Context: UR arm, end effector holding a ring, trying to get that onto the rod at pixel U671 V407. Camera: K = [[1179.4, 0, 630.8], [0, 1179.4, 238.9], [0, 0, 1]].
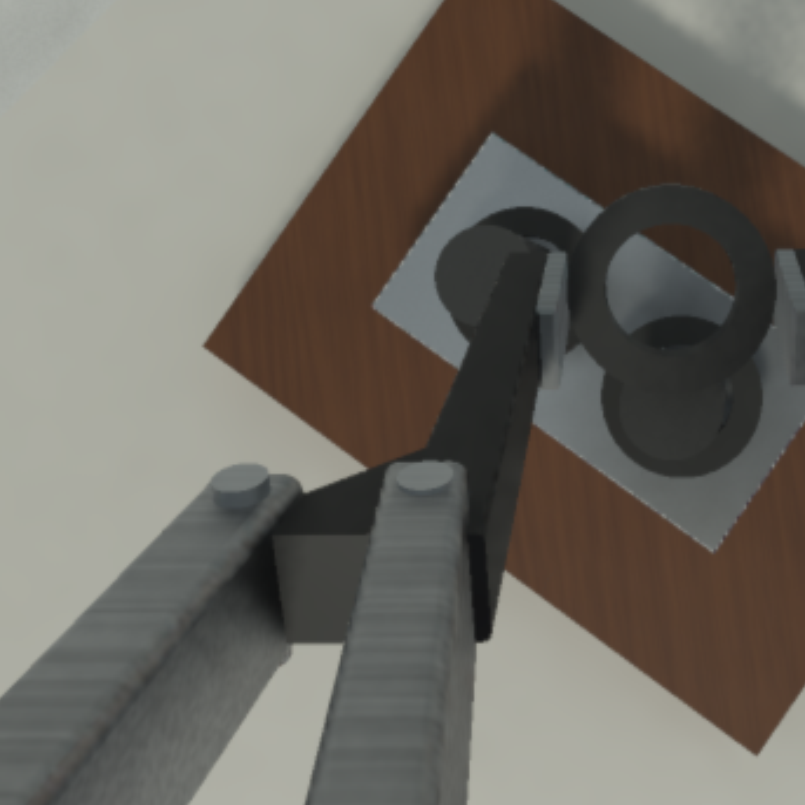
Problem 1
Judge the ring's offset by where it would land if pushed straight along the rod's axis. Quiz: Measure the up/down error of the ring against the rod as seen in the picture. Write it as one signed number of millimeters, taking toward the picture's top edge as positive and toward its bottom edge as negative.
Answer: +16.8 mm
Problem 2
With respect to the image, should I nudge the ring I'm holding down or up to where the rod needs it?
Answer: down
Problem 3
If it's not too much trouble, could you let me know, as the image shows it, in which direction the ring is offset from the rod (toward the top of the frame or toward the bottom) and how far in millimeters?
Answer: Toward the top of the frame, 16.8 mm
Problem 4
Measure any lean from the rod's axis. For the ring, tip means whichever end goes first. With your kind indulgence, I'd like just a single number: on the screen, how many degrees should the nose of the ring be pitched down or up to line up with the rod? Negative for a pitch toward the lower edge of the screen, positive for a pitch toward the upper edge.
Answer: -9.1°
